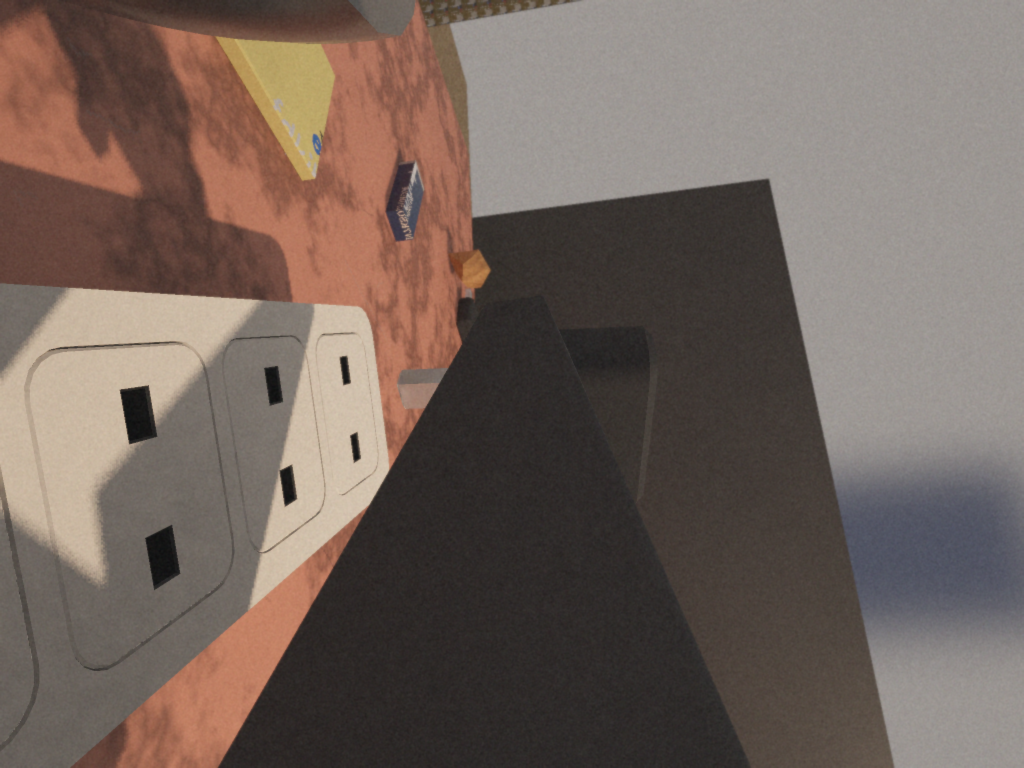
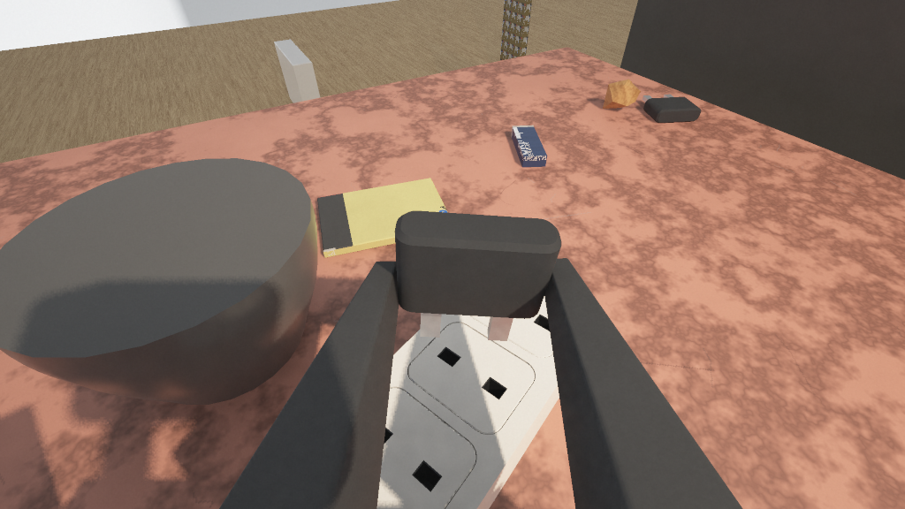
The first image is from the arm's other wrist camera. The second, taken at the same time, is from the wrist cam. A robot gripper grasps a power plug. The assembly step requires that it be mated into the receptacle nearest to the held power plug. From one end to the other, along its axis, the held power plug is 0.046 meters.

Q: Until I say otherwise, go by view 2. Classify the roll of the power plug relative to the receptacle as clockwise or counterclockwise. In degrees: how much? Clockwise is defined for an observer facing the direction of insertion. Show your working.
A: Across its tip, its midline runs from (420, 332) to (506, 336)
Matched to the receptacle, that would run from (431, 312) to (499, 359)
So it's rolled about 37° counterclockwise
Final answer: 37° counterclockwise
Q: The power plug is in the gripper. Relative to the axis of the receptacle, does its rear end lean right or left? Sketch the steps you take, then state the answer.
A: Tip at (463, 334)
30 mm back along its center line: (472, 271)
If it were straight, that would be at (465, 270)
The difference has a component of 7.7 px right
At about 3.6 px/mm, that's 7.7 / 3.6 = 2.1 mm
Its rear end leans asin(2.1 / 30) = 4° that way, so its tip points left
Final answer: right
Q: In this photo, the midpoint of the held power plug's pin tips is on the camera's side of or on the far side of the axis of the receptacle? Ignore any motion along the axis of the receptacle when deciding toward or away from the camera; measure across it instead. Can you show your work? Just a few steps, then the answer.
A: View 2: tip at (463, 334), receptacle at (471, 371)
View 1: tip at (412, 429), receptacle at (281, 435)
Let g be the gap along the axis, d the offset away from view 2's camera, and s the offset to the right in view 2
s ≈ -3.1 mm
In view 2 it looks 11.6 mm out along the axis: 0.51 g + 0.86 d + 0.02 s = 11.6
In view 1 it looks 24.4 mm out along the axis: 0.88 g + 0.35 d + 0.33 s = 24.4
Solving: g = 30.7 mm, d = -4.7 mm
Final answer: camera's side
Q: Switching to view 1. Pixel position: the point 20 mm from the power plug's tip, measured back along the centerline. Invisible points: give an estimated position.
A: (512, 426)
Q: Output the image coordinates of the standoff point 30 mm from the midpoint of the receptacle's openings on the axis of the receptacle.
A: (415, 423)
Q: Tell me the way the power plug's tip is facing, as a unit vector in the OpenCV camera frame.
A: [-1.00, 0.04, 0.08]
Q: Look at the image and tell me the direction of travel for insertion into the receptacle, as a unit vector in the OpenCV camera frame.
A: [-0.99, 0.09, 0.12]
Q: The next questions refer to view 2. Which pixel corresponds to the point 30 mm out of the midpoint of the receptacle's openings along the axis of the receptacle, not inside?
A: (473, 325)
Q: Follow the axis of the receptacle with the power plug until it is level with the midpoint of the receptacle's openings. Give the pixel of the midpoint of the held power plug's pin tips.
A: (462, 382)
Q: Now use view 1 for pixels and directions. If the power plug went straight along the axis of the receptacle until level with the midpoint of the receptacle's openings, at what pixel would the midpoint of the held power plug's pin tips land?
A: (267, 441)
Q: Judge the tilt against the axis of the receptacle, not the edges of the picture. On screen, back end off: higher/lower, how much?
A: Lower, 3°
